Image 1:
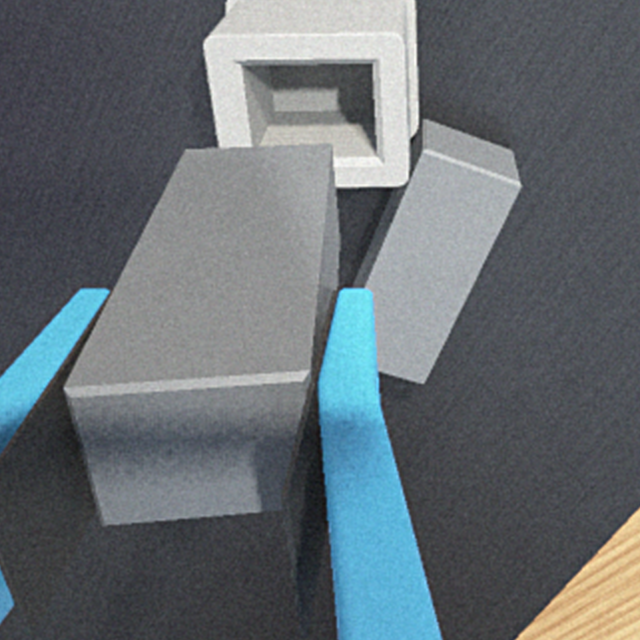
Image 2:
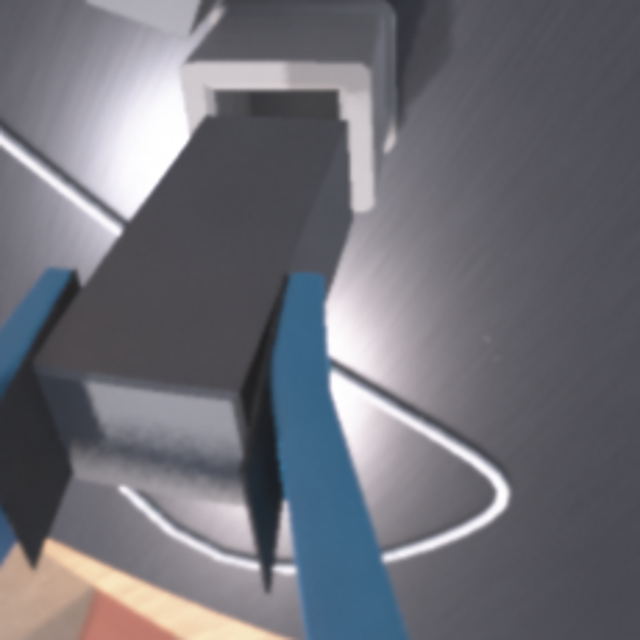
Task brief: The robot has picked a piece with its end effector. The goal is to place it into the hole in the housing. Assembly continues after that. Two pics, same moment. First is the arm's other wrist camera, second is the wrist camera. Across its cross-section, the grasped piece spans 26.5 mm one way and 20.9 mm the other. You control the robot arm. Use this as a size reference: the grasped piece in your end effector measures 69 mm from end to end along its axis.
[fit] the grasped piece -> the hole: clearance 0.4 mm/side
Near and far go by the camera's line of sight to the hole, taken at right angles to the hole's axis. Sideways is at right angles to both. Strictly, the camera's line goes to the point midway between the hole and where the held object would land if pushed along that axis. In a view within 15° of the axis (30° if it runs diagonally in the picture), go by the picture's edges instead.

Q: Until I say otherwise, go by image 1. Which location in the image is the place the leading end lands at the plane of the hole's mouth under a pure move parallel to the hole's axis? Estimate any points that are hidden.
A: (285, 143)
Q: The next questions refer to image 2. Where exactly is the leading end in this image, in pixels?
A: (281, 166)
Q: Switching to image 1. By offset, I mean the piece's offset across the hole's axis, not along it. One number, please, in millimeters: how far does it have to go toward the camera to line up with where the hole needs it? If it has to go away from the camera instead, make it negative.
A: +8.4 mm
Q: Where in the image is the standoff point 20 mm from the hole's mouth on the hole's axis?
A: (298, 153)
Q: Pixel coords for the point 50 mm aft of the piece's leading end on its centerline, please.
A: (226, 355)
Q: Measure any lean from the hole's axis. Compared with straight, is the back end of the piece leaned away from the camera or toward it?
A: Toward the camera
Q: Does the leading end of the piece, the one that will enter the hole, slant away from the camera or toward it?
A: away
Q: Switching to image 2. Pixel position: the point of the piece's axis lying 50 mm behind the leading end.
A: (192, 345)
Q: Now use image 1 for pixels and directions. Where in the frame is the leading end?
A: (266, 195)
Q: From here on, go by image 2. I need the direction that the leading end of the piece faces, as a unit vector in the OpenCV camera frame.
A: [0.11, -0.50, 0.86]
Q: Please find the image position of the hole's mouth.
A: (277, 138)
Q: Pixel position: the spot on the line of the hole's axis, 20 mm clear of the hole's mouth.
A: (257, 184)
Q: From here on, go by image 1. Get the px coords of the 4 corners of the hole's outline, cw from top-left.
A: (239, 67), (371, 65), (377, 159), (252, 162)
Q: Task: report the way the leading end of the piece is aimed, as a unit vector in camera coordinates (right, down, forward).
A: [-0.11, -0.44, 0.89]
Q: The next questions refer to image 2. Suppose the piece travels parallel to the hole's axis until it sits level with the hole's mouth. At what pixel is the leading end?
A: (303, 111)
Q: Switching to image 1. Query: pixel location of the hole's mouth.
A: (310, 115)
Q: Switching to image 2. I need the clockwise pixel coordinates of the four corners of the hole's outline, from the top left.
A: (211, 91), (338, 92), (342, 184), (222, 181)
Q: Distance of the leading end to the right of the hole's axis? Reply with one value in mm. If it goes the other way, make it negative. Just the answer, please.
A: 2.7
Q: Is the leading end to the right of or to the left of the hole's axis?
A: Right
